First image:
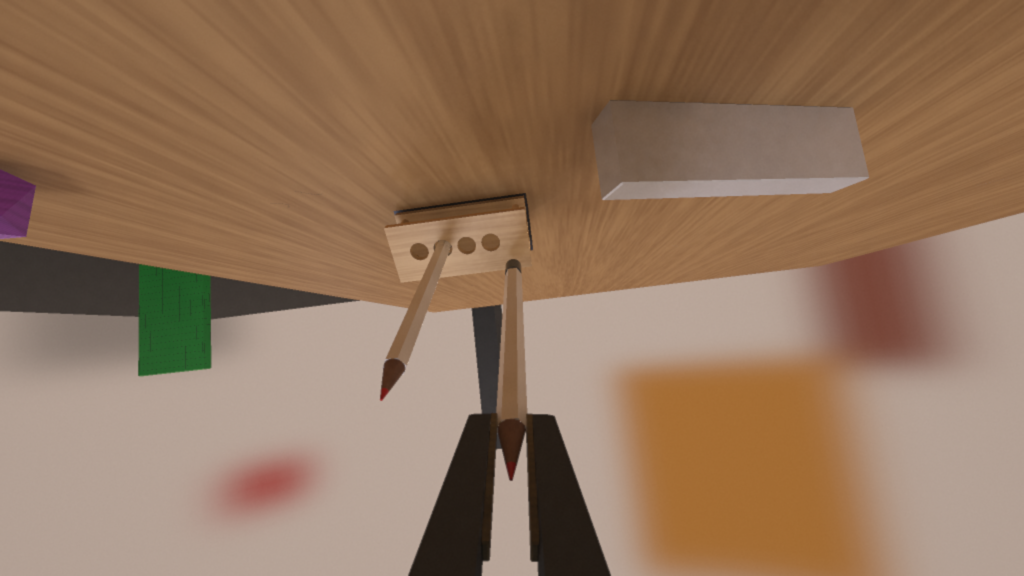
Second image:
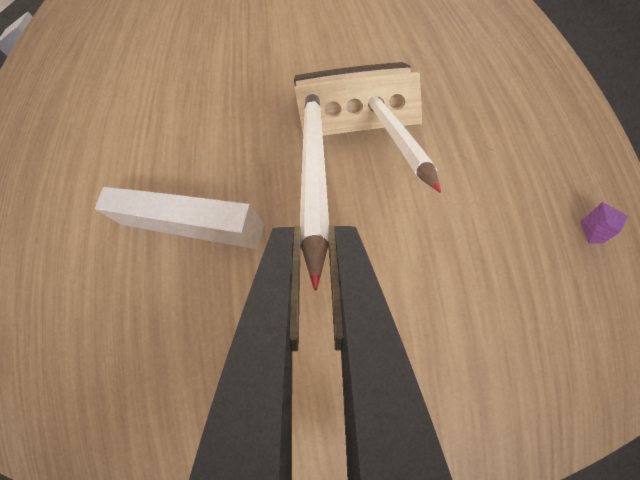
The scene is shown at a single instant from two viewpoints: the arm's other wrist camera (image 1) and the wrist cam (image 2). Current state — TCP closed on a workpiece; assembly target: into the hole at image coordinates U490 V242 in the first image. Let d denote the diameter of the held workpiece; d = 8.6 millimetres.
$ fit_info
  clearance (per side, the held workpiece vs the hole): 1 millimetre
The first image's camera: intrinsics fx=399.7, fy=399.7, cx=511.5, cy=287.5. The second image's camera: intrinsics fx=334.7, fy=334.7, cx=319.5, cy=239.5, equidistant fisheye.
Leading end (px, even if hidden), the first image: (513, 265)
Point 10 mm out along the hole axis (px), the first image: (489, 249)
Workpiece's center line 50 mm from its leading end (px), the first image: (512, 305)
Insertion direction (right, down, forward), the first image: [0.01, -0.48, 0.88]
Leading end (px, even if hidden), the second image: (312, 100)
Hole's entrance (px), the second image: (333, 109)
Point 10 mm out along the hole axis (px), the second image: (334, 113)
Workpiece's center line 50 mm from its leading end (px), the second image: (312, 134)
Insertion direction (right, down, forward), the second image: [-0.03, -0.59, 0.81]
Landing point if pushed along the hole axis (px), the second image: (312, 96)
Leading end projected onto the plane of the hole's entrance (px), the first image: (513, 256)
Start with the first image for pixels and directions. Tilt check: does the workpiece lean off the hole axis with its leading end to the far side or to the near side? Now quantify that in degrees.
Far side, 5°
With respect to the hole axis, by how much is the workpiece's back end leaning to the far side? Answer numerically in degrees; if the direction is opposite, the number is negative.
-5
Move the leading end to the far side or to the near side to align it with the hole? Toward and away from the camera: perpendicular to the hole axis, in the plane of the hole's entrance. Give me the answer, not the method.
Near side
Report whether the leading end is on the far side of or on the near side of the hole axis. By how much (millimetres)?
Far side, 7.7 mm
